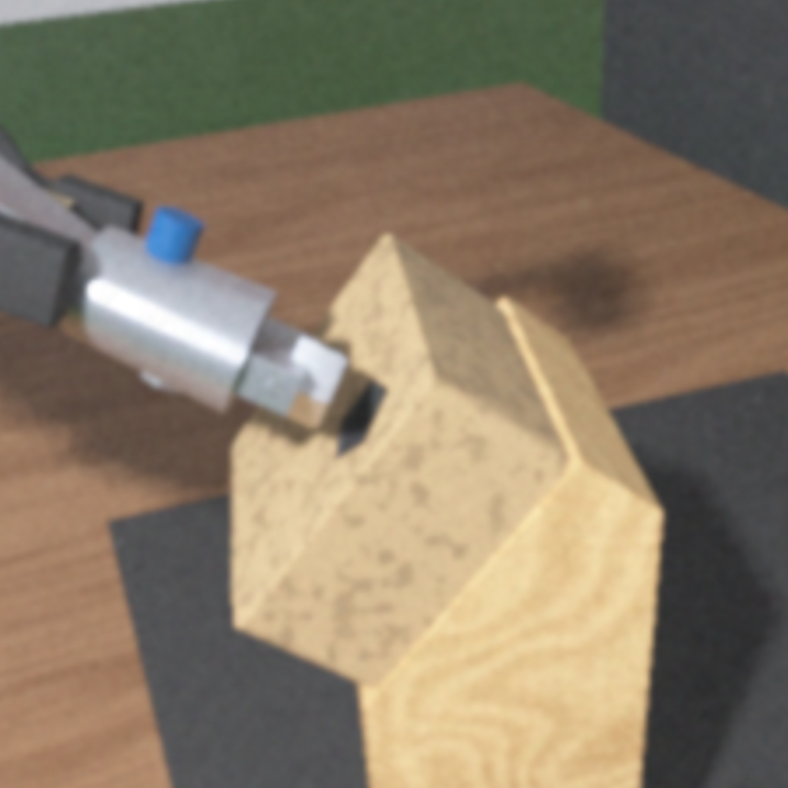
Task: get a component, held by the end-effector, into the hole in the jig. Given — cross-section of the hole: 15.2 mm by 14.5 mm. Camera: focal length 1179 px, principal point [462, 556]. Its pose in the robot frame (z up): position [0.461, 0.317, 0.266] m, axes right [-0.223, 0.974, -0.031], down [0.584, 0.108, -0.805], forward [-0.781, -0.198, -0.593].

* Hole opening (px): [360, 418]
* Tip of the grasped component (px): [333, 390]
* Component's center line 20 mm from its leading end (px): [227, 342]
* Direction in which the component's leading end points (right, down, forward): [0.90, 0.39, 0.18]
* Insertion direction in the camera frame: [0.78, 0.42, 0.46]
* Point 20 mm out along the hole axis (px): [264, 363]
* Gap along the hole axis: 6.9 mm
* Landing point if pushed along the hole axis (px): [365, 409]
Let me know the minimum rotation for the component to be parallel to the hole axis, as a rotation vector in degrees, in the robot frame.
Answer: [-14, 4, 11]
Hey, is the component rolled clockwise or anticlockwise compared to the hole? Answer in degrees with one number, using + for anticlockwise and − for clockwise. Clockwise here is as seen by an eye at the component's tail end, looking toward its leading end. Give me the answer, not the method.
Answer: 3
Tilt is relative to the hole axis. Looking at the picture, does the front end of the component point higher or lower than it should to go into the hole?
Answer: higher
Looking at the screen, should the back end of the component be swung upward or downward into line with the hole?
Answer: upward
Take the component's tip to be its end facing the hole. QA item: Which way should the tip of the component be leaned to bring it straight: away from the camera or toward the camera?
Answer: The tip should be leaned 17° away from the camera.
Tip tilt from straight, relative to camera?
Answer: 17° toward the camera.
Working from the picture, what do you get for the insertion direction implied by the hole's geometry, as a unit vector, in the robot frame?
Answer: [-0.29, 0.71, -0.64]
